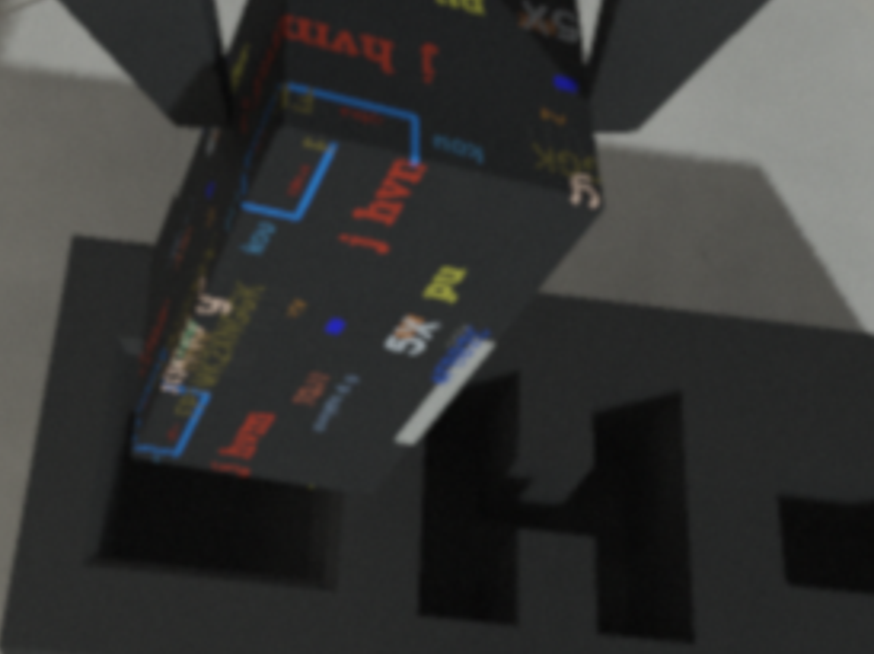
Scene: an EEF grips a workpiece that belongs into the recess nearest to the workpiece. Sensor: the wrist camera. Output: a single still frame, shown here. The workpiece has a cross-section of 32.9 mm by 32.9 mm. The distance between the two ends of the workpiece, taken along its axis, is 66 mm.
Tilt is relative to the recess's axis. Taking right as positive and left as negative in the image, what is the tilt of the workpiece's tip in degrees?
-11°

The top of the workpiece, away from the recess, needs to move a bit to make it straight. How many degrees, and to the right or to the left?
11° to the left

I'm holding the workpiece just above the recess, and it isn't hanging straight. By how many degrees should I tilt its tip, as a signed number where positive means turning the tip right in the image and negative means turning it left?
11°

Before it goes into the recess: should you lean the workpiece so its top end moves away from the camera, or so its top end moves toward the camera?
toward

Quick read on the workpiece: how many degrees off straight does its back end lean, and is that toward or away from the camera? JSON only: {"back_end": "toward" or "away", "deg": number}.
{"back_end": "away", "deg": 7}

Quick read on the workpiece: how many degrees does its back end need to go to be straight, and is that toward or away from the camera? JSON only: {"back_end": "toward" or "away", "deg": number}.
{"back_end": "toward", "deg": 7}

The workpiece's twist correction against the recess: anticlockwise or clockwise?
The twist correction is clockwise.

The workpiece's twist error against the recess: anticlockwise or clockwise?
The twist error is anticlockwise.

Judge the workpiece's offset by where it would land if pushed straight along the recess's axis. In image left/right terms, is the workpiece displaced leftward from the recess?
No

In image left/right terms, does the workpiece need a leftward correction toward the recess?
Yes
